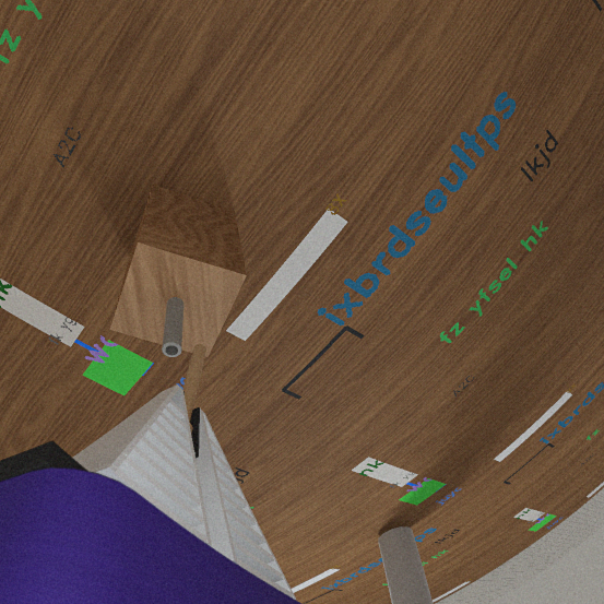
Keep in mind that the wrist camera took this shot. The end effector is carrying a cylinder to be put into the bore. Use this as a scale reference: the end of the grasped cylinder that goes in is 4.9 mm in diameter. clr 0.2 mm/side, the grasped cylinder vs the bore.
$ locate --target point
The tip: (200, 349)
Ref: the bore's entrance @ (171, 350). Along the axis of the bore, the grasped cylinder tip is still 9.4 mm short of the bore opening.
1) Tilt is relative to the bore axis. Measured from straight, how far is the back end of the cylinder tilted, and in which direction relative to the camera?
3°, toward the camera
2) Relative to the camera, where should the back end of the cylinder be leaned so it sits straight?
Away from the camera
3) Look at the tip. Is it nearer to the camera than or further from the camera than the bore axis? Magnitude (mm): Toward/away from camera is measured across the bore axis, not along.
9.1 mm nearer
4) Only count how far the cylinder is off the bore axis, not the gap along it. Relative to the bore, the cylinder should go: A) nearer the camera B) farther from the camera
B
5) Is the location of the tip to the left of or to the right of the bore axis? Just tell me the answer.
right
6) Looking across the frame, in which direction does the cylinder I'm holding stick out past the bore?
To the right.
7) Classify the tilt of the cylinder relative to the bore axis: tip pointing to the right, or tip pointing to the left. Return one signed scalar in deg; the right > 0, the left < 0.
8
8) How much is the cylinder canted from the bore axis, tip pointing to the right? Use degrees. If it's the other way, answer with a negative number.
8
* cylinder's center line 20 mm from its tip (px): (191, 382)
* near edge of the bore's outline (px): (171, 345)
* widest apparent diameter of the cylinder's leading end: 13 px
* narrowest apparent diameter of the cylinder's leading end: 10 px
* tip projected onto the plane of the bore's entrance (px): (200, 334)
